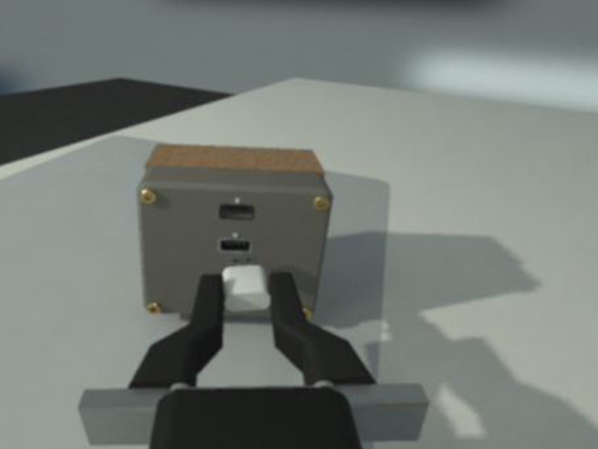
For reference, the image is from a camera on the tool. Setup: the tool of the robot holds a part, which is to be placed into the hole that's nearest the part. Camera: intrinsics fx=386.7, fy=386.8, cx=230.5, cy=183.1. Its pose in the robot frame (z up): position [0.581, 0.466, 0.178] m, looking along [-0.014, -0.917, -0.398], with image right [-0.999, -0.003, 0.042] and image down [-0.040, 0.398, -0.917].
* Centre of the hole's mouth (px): [234, 245]
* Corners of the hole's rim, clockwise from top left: [220, 240], [250, 241], [249, 251], [220, 250]
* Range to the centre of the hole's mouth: 17.0 cm
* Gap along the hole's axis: 6 mm
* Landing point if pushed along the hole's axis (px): [240, 250]
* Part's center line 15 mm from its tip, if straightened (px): [241, 279]
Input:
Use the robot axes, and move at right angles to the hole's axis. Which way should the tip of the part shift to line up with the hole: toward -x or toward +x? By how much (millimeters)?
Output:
3 mm +x
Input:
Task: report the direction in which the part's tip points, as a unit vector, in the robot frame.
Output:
[0.06, -1.00, -0.05]
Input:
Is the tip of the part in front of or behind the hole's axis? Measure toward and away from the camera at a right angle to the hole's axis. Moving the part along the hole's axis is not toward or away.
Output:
Behind
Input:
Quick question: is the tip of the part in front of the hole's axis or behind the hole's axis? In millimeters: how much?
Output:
2 mm behind
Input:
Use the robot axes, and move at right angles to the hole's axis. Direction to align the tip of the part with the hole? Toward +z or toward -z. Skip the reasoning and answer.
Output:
+z
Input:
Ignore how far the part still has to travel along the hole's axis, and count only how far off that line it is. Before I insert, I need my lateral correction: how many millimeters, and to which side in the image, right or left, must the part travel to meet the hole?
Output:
3 mm, left
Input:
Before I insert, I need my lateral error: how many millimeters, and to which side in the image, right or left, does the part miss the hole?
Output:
3 mm, right
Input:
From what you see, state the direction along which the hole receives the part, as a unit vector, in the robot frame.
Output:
[0.00, -1.00, 0.00]
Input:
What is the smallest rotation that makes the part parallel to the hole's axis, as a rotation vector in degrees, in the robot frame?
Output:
[-3, 0, -3]
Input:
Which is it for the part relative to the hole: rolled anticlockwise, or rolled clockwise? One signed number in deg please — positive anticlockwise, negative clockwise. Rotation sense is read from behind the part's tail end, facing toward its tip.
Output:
4
